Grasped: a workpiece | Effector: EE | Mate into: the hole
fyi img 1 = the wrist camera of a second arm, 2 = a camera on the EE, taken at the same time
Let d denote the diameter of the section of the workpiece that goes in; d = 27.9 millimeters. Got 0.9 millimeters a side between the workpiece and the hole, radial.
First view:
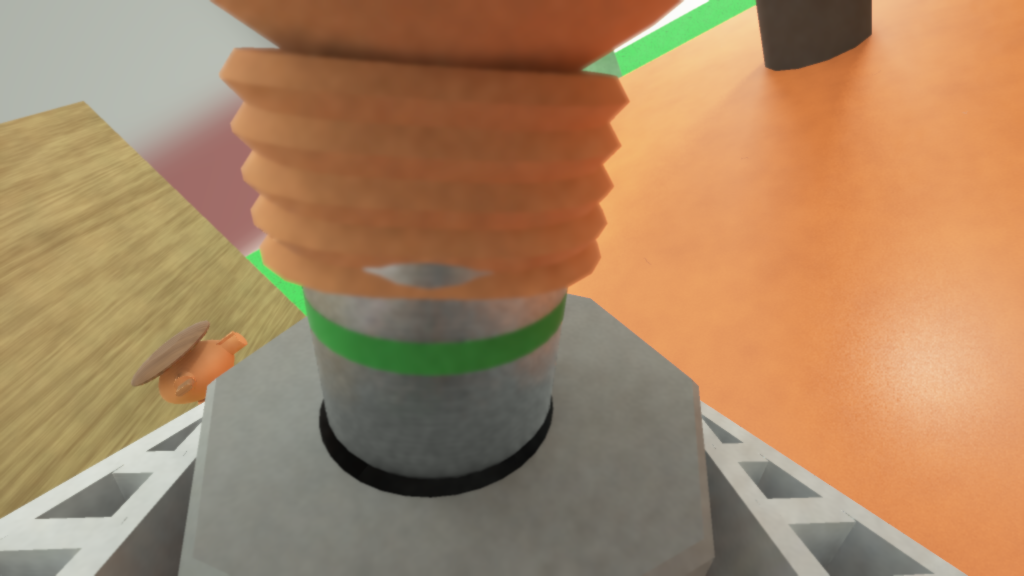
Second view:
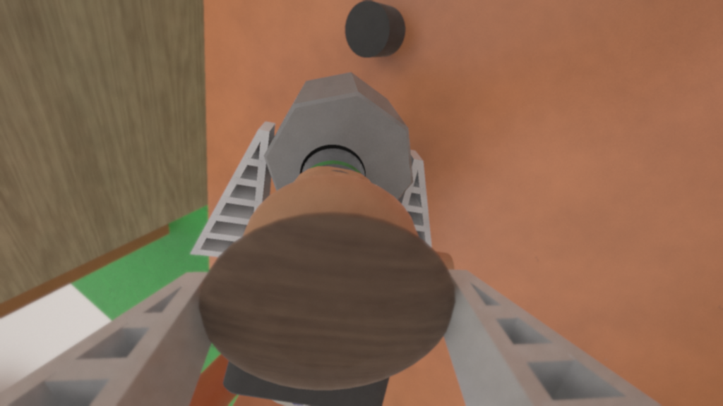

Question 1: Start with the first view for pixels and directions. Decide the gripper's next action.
It's lined up and straight, so slide it straight in.
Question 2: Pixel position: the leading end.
[443, 390]
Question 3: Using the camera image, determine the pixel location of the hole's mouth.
[441, 395]
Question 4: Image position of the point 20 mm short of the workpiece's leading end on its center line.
[441, 249]
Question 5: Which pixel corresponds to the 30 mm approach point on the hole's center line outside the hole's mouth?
[437, 163]
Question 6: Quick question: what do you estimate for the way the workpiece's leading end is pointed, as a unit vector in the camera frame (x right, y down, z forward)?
[-0.07, 0.88, 0.48]
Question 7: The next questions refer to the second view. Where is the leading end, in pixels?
[333, 177]
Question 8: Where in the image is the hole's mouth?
[333, 175]
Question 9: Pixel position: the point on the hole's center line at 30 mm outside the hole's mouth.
[332, 210]
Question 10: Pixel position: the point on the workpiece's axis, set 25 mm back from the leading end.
[333, 205]
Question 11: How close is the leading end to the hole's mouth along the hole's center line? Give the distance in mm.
1.0 mm
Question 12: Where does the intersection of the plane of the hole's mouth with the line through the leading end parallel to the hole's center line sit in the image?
[333, 176]
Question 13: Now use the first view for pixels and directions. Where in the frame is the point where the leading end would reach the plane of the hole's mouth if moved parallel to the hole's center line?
[443, 396]
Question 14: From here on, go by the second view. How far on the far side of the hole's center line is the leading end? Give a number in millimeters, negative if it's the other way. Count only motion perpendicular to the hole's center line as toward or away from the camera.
0.2
